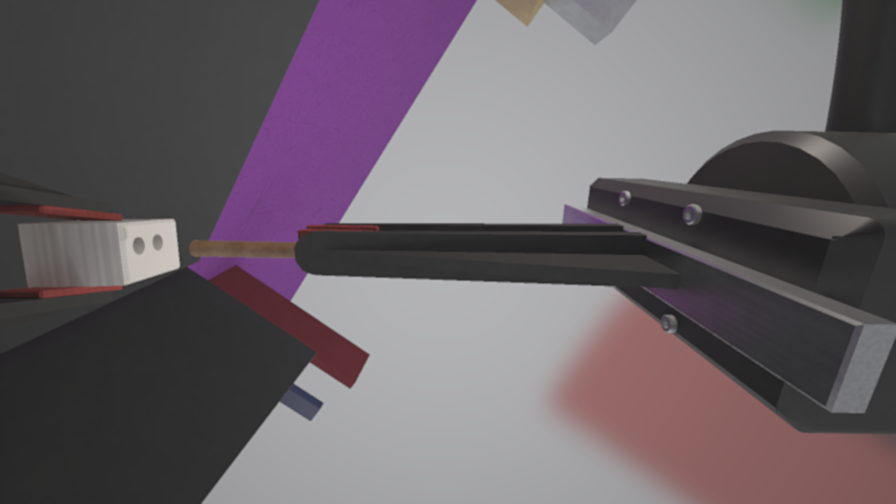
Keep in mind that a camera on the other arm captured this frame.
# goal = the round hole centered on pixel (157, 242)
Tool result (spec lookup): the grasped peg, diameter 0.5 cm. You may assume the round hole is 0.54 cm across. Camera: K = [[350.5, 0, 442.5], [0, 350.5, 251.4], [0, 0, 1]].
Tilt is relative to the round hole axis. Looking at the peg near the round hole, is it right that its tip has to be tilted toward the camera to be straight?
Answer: Yes
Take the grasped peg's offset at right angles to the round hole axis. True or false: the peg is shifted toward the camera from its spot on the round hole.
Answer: True
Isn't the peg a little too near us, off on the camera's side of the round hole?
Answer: Yes
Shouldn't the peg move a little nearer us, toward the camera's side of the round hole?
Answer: No
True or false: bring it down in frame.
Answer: False
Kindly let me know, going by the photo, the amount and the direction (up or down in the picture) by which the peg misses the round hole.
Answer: Down, 2 mm
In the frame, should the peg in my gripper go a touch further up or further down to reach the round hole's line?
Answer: up
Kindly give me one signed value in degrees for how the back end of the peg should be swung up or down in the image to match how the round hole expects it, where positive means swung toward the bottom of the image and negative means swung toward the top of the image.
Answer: -2°
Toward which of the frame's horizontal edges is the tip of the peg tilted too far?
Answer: Toward the top edge
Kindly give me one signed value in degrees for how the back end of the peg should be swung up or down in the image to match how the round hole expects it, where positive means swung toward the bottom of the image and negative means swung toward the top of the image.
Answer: -2°
